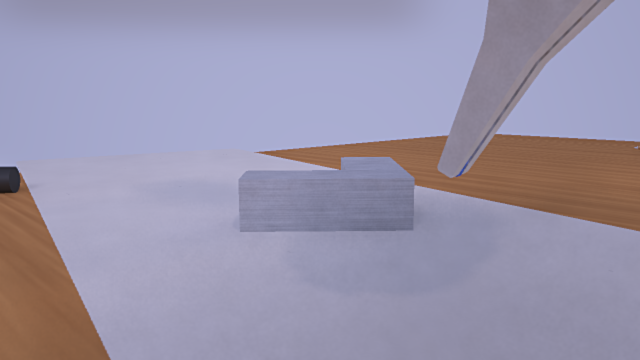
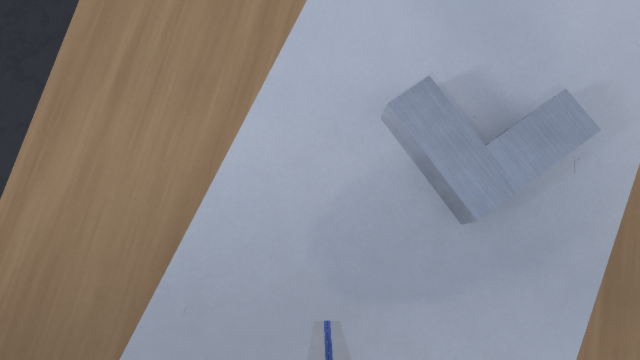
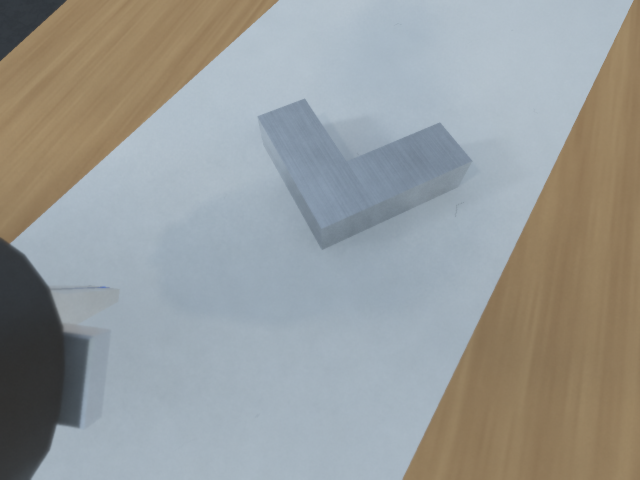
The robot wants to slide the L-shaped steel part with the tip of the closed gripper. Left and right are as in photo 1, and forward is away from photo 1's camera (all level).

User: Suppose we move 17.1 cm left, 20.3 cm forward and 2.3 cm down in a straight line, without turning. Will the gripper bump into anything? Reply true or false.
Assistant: false
